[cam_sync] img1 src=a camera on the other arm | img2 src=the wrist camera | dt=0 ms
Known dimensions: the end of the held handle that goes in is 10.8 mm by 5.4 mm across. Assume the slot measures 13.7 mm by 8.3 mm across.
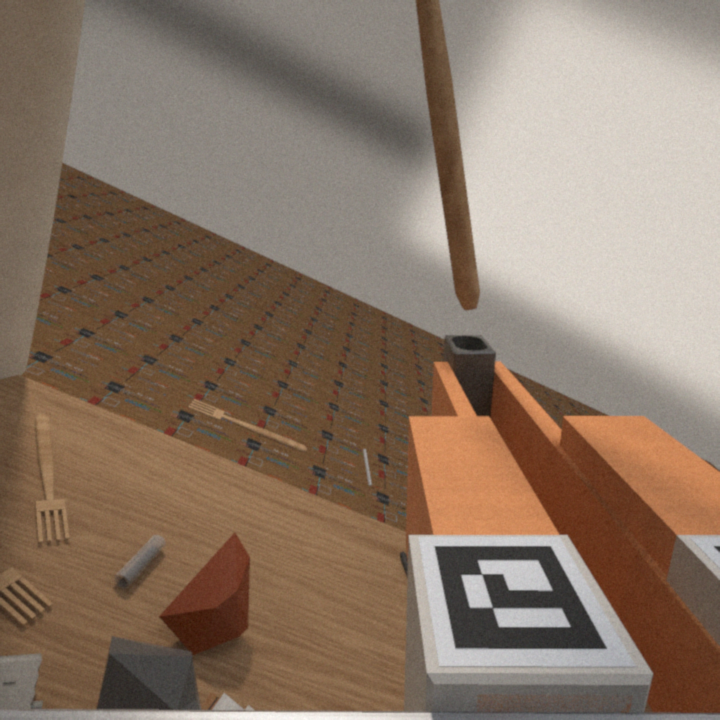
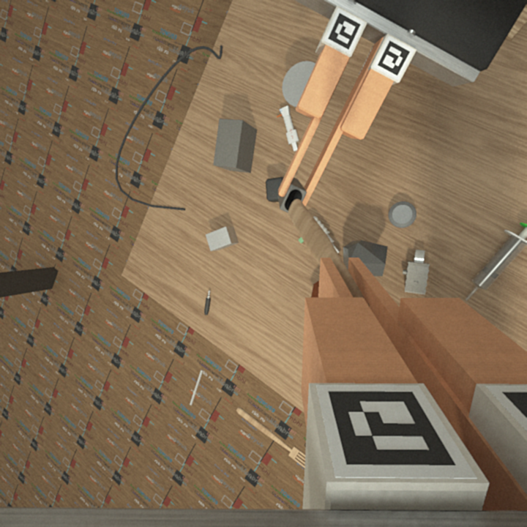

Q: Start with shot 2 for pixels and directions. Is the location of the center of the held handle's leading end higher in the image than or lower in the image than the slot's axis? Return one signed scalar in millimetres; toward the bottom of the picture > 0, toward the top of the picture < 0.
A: +1.6

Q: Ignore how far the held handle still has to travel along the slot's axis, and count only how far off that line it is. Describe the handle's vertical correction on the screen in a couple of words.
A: Move it up

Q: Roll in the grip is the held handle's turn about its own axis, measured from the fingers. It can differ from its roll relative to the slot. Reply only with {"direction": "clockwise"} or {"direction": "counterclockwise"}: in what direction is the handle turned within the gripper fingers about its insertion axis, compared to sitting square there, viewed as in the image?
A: {"direction": "clockwise"}

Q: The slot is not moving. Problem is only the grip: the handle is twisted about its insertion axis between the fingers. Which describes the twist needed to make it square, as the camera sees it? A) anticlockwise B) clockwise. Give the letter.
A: A

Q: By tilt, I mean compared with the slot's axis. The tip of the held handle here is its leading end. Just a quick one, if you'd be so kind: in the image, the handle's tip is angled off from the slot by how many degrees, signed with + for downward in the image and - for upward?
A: -8°

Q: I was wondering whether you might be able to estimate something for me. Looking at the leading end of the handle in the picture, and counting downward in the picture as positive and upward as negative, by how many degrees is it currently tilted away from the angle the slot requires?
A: -8°

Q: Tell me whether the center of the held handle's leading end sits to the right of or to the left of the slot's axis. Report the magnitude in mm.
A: 0.5 mm left

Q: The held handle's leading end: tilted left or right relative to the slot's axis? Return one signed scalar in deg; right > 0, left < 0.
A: -8

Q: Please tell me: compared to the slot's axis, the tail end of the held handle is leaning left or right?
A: Right

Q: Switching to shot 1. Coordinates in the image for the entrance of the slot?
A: (469, 342)

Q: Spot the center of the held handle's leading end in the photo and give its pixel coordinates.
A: (469, 307)

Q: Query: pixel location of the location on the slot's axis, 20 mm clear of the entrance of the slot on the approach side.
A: (474, 266)

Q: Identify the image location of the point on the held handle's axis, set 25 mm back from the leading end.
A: (455, 210)

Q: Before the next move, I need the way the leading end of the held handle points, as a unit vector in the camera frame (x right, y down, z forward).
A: [0.19, 0.95, 0.26]

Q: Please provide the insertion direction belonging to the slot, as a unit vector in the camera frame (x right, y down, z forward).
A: [0.01, 0.95, 0.33]

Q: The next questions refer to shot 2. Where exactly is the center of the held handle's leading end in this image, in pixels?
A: (293, 206)

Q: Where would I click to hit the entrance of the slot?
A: (293, 200)

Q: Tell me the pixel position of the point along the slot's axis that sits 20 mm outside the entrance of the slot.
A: (295, 206)

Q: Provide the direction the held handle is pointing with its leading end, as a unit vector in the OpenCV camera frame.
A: [-0.13, -0.46, 0.88]

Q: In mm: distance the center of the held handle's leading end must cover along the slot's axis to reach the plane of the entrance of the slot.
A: 9.1 mm

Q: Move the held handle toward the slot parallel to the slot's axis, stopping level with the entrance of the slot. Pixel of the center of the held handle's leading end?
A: (292, 203)

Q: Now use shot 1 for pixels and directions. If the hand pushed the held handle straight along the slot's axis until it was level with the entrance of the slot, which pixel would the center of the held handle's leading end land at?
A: (467, 341)
